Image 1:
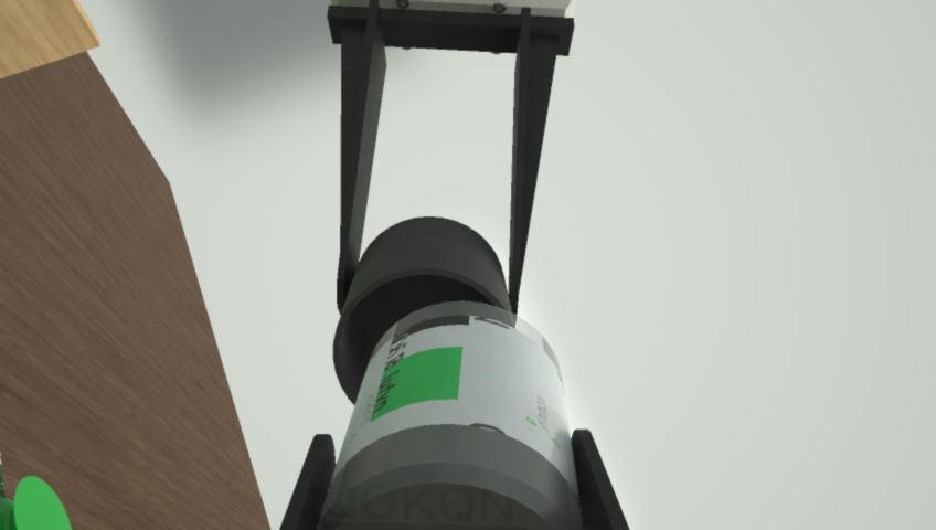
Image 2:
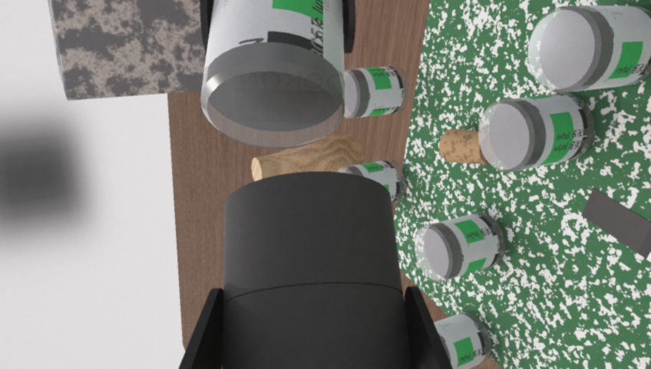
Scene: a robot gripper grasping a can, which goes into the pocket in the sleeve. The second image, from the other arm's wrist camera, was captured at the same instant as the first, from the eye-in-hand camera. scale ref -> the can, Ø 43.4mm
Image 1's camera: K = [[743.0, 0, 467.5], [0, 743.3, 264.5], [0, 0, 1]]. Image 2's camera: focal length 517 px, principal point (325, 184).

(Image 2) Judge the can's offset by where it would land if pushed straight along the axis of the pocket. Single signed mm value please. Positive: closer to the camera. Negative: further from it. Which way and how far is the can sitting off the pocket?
7
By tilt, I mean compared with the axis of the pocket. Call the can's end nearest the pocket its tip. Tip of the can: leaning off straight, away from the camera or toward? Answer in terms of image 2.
Toward
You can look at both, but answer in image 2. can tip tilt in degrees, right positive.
-4
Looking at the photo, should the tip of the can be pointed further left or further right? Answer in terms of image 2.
It should be pointed further right.
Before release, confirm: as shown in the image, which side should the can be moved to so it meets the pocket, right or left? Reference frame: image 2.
Right
